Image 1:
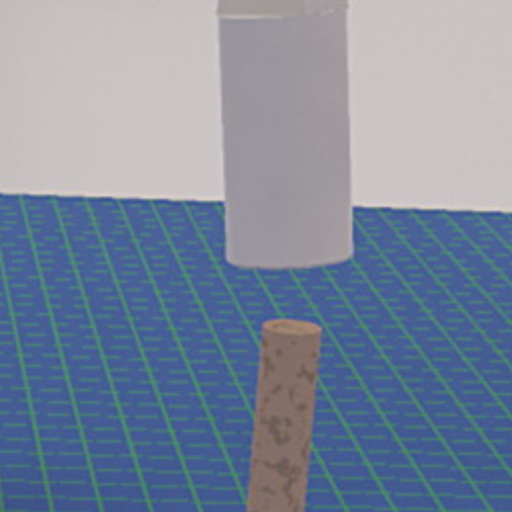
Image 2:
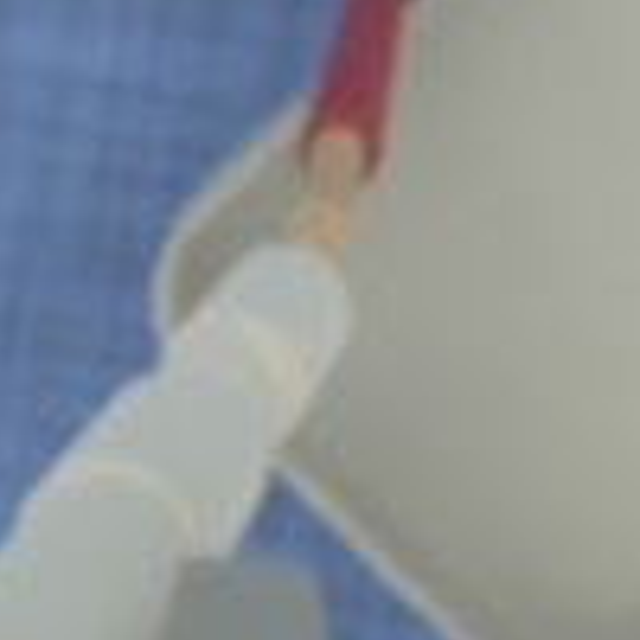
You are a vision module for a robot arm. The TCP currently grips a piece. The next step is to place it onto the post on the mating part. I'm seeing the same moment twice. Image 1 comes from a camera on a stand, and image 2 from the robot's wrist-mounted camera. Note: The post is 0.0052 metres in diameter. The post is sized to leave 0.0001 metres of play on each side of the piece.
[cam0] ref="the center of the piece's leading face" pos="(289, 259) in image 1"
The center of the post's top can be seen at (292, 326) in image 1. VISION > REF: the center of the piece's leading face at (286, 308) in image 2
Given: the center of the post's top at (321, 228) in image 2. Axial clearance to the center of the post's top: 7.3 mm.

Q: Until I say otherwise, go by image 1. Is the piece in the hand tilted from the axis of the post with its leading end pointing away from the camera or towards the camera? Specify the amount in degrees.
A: 3 deg towards
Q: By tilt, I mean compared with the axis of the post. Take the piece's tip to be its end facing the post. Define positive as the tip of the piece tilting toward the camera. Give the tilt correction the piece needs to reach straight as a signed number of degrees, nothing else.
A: -3
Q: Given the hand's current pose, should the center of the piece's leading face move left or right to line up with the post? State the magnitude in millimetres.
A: 0.8 mm right
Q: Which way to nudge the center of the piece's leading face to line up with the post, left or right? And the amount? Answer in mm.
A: 0.8 mm right
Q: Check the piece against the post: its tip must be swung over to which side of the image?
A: Left
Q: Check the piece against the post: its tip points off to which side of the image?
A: Right
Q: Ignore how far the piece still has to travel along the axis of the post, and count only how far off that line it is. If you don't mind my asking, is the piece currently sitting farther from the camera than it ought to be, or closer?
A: closer
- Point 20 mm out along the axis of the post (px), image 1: (312, 104)
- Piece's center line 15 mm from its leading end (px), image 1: (284, 85)
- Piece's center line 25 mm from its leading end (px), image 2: (220, 401)
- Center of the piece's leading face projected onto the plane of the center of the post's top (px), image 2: (293, 279)
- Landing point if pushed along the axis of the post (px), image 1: (282, 340)
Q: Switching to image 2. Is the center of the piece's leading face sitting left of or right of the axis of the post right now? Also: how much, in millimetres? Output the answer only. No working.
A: 1.3 mm left
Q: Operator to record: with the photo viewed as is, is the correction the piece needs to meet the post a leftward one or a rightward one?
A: Rightward
